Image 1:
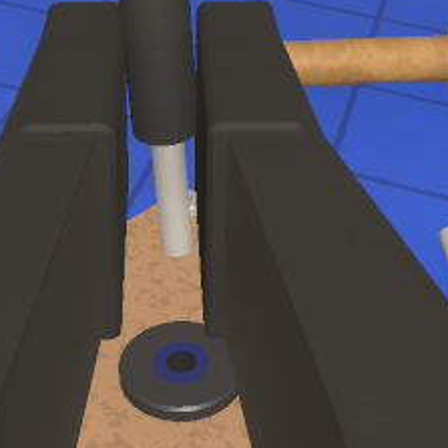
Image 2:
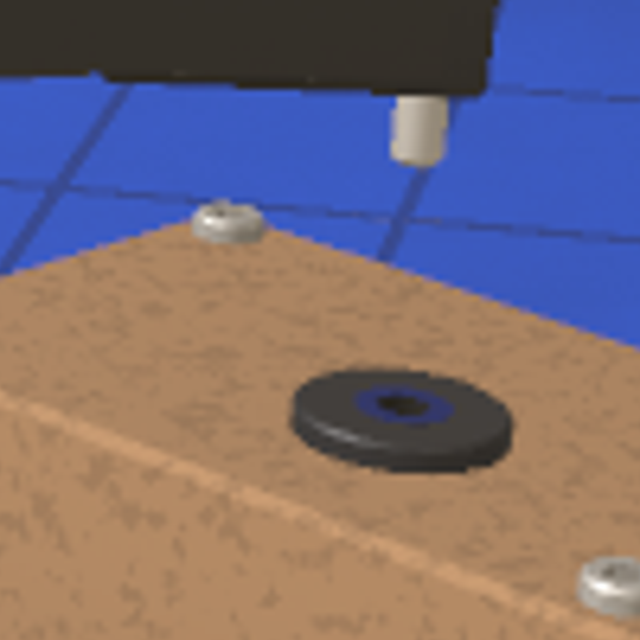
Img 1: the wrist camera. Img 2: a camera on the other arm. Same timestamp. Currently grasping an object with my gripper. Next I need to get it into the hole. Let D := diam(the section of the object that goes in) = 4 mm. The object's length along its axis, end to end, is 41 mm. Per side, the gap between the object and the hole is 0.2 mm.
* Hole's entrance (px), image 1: (181, 361)
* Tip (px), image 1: (177, 251)
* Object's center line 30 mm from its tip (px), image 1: (157, 36)
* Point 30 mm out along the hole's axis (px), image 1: (173, 178)
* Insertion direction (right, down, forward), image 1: [0.05, 0.88, 0.48]
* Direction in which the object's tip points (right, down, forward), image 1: [0.09, 0.88, 0.47]
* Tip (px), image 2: (416, 163)
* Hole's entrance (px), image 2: (403, 405)
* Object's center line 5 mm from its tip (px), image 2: (422, 99)
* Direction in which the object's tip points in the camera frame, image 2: [-0.07, 0.96, 0.28]
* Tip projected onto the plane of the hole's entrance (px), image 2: (389, 406)
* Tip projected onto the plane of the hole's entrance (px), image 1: (182, 367)

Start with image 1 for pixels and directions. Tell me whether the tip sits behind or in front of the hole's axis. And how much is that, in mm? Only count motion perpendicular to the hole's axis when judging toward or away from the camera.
In front, 1.1 mm

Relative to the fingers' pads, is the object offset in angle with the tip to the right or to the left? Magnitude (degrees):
Right, 4°

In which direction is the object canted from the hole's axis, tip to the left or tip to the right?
Right

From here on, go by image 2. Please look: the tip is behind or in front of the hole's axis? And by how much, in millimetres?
In front, 0.4 mm
